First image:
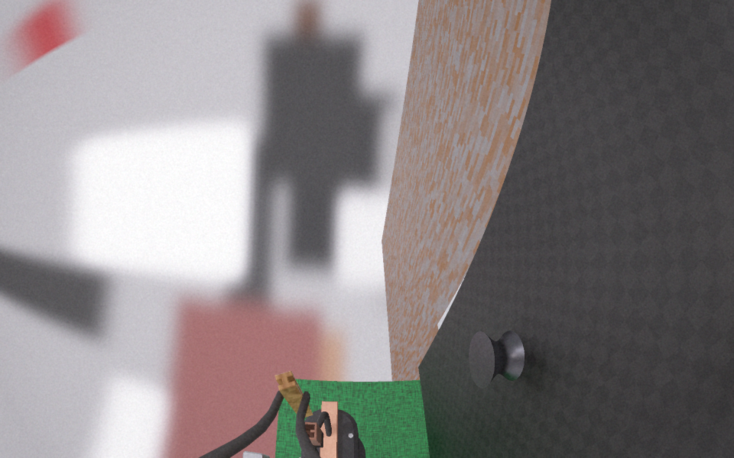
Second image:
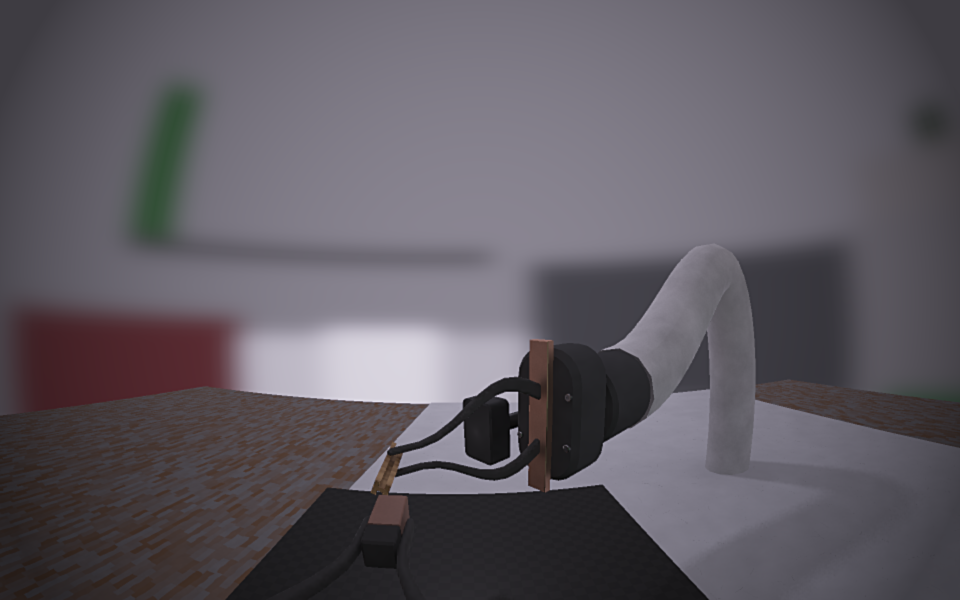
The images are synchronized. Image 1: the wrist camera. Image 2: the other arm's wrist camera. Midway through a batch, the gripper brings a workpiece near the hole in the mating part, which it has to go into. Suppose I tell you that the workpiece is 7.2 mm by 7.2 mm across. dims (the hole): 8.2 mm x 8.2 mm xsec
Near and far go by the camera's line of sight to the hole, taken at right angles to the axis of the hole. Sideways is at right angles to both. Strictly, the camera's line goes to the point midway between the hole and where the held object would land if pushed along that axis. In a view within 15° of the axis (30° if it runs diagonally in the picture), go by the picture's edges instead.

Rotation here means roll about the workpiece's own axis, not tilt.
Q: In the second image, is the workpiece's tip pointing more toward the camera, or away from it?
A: toward
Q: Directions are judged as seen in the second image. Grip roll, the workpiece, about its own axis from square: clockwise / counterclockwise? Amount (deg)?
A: clockwise, 22.9°
